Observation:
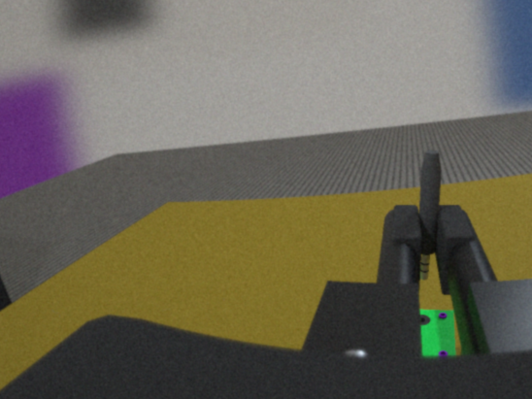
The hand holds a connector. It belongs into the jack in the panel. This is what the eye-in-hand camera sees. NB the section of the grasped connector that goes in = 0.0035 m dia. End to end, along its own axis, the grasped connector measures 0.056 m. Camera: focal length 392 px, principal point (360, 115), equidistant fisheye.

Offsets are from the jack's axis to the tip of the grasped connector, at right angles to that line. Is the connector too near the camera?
Yes
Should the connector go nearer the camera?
No
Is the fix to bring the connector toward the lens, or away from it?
Away from the lens, 9.5 mm.
